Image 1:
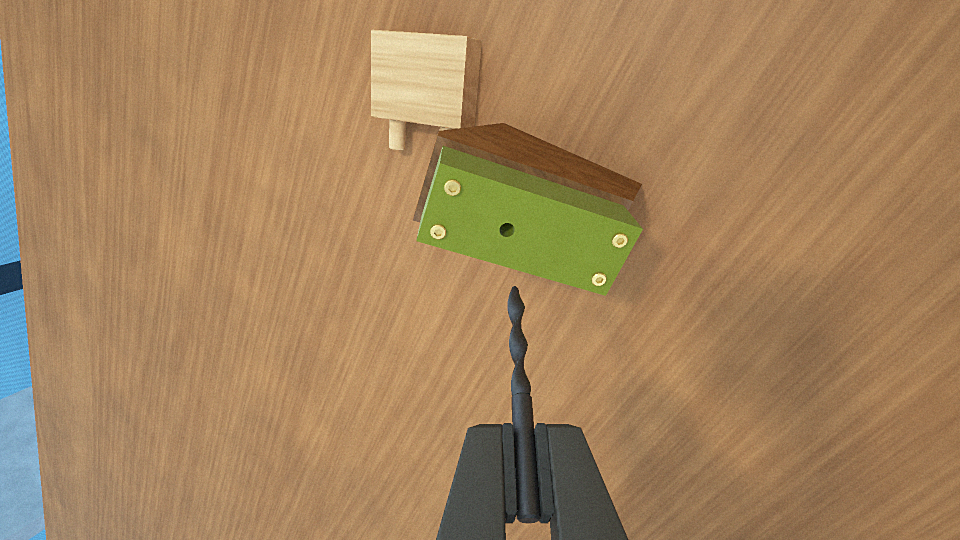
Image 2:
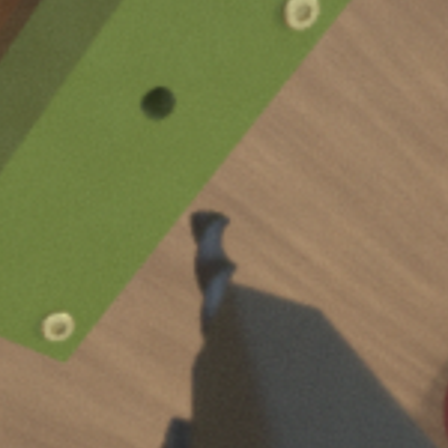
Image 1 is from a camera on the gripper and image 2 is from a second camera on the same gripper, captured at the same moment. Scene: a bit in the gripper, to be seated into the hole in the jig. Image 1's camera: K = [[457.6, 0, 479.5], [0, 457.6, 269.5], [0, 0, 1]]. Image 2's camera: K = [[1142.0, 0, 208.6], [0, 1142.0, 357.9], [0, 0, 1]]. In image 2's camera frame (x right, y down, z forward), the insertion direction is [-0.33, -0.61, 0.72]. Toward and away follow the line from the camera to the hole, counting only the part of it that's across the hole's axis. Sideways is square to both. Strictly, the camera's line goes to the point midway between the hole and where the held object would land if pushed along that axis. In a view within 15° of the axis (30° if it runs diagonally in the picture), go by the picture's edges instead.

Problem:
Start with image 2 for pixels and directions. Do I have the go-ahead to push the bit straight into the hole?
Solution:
No. Tilt the bit's tail end 10° right and 15° to the far side, pivoting on its leading end. Move the bit 2.3 mm right and 2.9 mm to the far side. Then slide it straight in.
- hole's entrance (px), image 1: (506, 230)
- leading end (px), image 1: (515, 291)
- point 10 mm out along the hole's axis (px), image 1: (509, 244)
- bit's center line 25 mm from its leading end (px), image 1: (520, 380)
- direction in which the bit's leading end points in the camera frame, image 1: [0.01, -0.73, 0.68]
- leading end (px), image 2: (209, 218)
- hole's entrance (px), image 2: (158, 103)
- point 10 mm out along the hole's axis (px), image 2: (182, 140)
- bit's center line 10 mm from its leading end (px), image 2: (215, 261)
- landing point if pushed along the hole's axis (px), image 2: (132, 96)
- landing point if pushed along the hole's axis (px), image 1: (506, 240)
